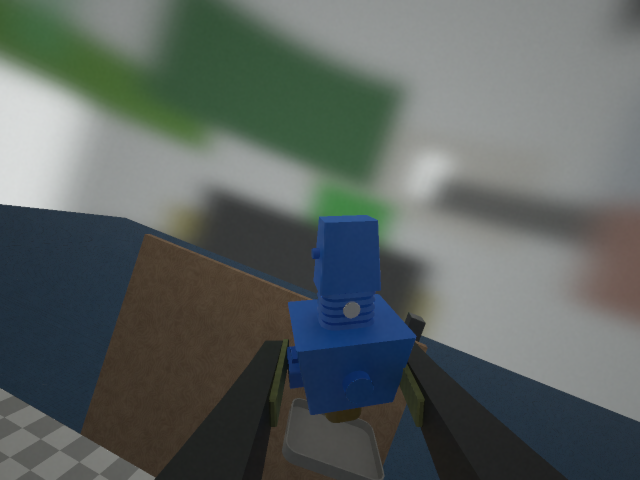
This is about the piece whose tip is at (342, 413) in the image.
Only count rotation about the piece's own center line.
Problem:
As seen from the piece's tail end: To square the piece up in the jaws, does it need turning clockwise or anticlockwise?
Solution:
Clockwise
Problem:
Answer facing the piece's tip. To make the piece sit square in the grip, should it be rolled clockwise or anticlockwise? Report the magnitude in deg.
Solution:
11° anticlockwise
